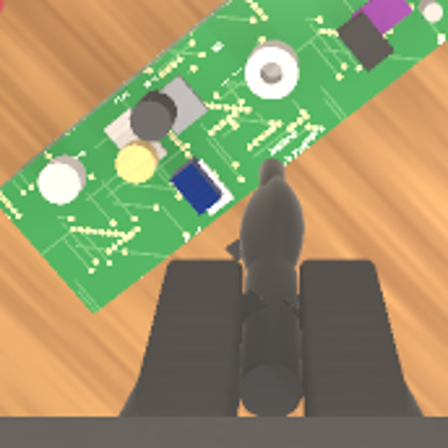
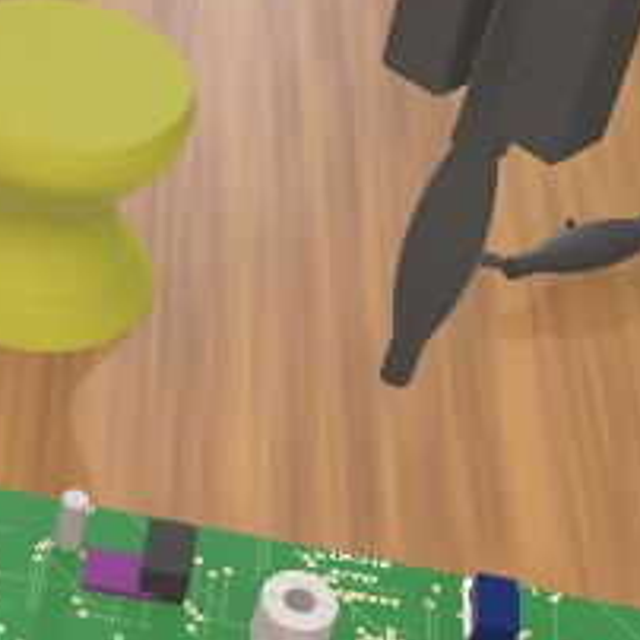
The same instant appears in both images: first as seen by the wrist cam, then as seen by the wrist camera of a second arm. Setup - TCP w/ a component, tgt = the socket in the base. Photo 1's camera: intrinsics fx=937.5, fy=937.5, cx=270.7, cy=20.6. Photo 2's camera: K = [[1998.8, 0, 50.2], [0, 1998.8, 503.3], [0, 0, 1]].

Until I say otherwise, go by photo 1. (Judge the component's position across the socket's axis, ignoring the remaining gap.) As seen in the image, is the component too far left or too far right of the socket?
Too far right
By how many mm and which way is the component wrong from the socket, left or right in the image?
1.6 mm right
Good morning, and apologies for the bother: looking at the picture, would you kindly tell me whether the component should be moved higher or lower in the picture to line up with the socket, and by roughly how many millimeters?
Higher, by 7.6 mm
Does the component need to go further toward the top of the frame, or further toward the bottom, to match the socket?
Further toward the top
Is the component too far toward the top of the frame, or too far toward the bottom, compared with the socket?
Too far toward the bottom
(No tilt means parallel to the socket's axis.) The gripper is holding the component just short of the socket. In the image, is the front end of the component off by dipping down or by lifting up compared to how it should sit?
up
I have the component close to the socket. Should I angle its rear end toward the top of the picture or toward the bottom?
Top
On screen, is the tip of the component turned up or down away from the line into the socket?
up
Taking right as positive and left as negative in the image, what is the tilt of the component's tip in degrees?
-2°
